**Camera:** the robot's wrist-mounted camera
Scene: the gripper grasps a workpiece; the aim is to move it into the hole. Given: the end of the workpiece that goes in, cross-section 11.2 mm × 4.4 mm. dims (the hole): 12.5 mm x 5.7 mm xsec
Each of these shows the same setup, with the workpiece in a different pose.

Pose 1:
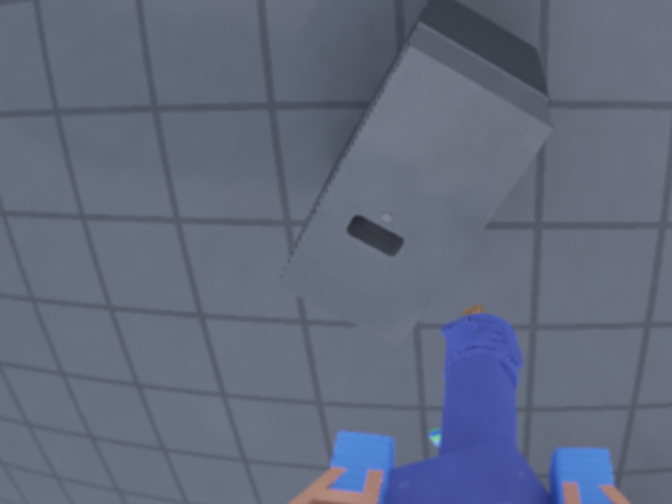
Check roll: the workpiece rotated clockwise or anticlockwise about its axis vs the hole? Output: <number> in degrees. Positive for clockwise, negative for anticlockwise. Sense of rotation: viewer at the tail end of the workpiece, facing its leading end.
33.0

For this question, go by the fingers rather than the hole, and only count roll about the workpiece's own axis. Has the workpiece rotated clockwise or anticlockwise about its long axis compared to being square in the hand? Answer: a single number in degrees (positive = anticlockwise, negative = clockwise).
30.1

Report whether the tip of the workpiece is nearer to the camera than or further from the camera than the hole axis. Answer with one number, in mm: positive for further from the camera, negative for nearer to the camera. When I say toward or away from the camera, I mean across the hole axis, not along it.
11.6

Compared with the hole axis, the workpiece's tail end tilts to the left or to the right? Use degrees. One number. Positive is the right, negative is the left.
0.0

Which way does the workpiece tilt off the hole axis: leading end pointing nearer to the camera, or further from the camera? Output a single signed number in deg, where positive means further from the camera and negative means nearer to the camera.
0.0

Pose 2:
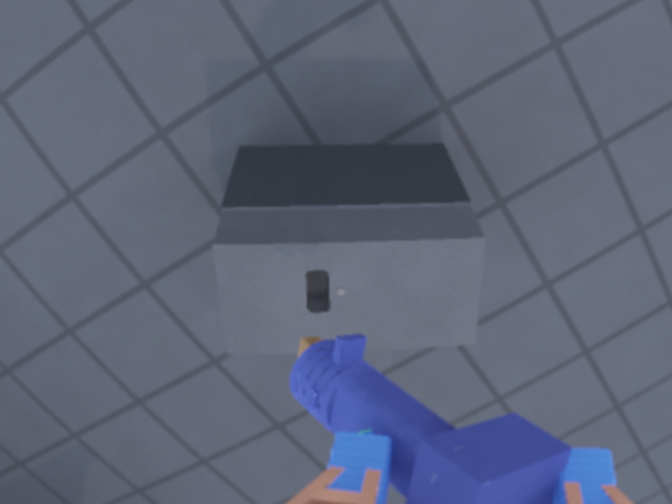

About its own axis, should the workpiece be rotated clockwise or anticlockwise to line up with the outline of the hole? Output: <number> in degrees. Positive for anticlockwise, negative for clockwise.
15.6

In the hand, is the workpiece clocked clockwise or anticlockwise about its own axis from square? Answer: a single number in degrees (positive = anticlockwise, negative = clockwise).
-11.9

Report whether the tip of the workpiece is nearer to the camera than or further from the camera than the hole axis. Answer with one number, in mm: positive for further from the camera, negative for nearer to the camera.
-2.4

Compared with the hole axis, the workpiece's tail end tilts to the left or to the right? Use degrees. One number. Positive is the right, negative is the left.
31.0

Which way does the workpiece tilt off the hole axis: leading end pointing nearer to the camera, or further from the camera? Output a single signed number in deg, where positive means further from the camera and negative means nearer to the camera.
7.1

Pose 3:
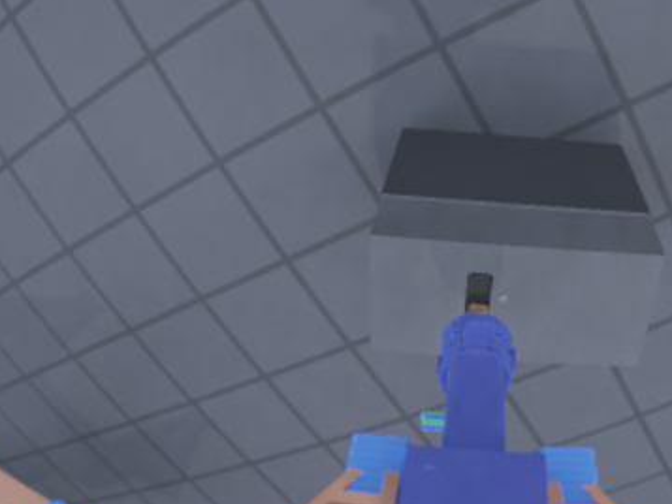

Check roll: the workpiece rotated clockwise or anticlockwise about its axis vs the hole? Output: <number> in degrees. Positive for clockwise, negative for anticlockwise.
0.0

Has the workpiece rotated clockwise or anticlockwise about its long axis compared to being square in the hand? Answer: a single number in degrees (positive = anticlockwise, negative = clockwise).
0.0

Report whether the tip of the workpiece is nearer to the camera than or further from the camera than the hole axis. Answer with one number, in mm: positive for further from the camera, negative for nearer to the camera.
0.0

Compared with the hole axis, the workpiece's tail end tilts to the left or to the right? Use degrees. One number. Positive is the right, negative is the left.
0.0

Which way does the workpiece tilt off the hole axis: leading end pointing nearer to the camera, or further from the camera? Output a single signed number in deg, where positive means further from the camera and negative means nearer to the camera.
0.0

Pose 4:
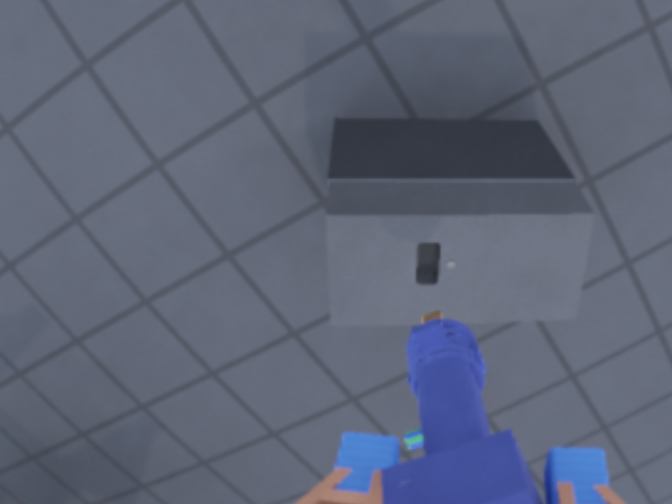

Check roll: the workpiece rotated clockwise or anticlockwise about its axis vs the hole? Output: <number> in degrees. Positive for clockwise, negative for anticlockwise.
-21.9

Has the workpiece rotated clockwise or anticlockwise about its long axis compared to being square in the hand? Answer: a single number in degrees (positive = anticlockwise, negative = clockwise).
22.5

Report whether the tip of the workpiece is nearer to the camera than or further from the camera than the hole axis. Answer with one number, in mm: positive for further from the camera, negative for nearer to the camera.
0.5

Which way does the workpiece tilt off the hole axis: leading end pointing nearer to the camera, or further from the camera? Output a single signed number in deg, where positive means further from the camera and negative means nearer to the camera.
3.1

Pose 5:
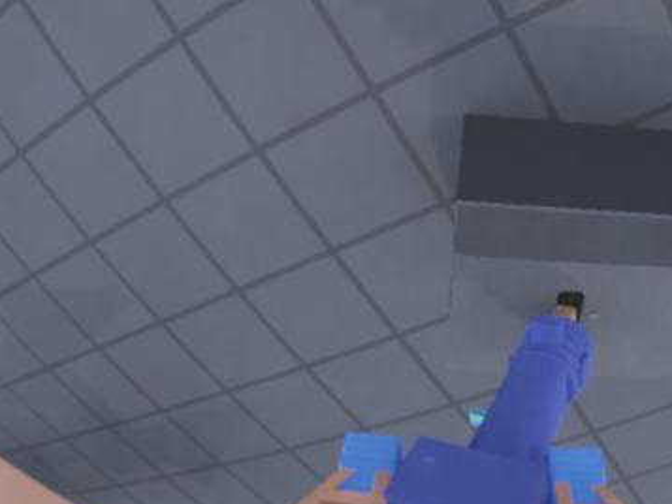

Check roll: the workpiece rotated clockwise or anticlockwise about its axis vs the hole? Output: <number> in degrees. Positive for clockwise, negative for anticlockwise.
-10.9

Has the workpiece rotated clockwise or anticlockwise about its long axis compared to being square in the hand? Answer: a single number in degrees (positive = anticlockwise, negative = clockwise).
10.7

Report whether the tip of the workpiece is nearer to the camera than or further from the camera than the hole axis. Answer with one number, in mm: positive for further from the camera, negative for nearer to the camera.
1.6

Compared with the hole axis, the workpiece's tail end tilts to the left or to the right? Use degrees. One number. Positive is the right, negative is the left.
-19.9

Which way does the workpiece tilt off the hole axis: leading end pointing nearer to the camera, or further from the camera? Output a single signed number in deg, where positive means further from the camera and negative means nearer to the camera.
6.2

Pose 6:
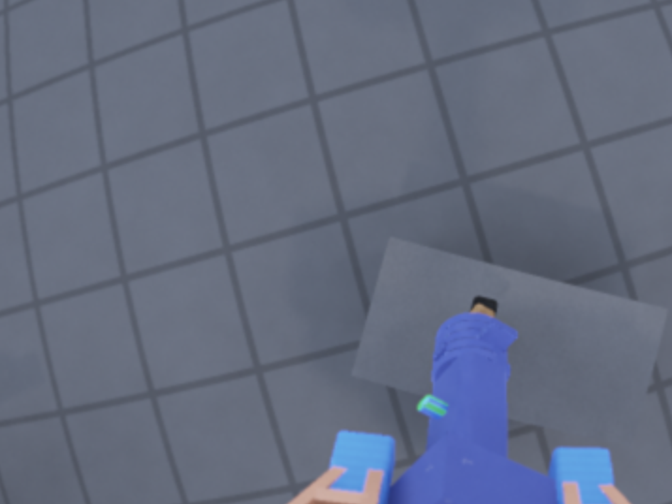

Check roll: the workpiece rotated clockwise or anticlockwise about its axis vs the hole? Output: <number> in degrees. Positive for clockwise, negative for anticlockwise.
19.8

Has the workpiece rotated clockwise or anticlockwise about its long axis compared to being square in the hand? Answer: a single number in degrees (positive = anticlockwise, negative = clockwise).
-30.1

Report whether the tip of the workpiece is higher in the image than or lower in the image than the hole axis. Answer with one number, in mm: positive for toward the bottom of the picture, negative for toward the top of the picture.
-0.4

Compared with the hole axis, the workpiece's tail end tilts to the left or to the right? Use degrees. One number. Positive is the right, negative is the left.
-1.3

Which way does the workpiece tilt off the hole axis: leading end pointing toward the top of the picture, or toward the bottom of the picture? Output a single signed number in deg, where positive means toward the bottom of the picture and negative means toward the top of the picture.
-34.9

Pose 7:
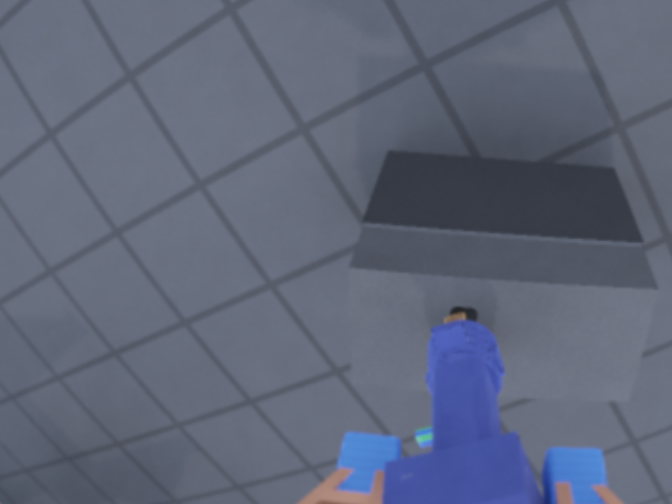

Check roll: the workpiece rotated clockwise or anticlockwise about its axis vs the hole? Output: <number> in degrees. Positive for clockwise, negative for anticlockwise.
-21.2

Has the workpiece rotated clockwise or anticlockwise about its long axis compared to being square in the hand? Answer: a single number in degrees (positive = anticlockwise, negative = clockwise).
21.3

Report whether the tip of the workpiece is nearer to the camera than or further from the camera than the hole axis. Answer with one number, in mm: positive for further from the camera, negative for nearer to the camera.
-0.2

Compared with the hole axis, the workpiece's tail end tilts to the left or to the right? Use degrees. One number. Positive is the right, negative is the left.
4.0

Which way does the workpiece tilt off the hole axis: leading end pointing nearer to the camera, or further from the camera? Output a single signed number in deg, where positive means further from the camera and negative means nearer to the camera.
3.0

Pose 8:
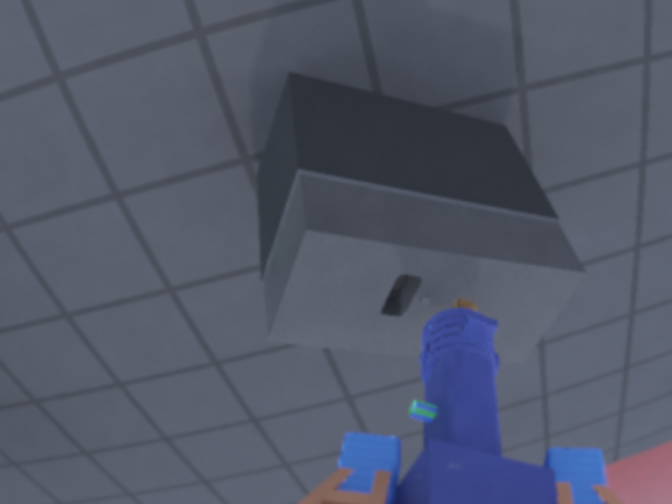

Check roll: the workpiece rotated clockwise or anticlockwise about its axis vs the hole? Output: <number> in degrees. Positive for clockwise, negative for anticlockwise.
2.0

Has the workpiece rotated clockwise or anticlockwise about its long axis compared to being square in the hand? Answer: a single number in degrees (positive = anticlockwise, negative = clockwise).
-21.1

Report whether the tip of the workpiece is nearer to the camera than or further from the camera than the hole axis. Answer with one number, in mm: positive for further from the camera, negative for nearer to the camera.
5.1

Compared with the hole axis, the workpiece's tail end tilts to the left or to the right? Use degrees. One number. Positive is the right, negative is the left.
-11.2

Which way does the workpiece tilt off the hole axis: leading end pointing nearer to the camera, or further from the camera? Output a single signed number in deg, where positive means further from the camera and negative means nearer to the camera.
12.1
